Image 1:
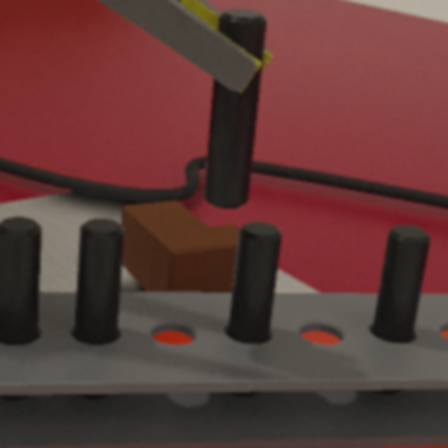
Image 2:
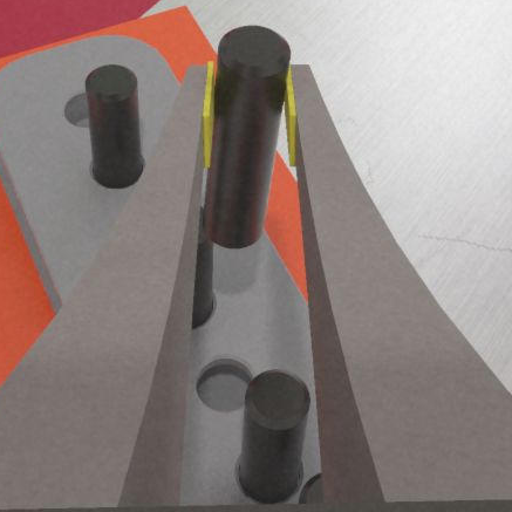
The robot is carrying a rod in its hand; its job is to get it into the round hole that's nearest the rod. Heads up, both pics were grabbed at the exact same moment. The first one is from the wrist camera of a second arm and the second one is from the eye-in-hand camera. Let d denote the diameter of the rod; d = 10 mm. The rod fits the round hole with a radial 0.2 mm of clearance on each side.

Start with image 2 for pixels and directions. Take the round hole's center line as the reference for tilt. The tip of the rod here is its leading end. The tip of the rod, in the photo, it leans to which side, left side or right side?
left
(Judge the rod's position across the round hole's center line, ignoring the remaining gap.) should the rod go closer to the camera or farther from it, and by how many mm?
closer to the camera, 9 mm
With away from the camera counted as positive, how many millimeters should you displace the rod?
-9 mm
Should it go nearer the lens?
Yes
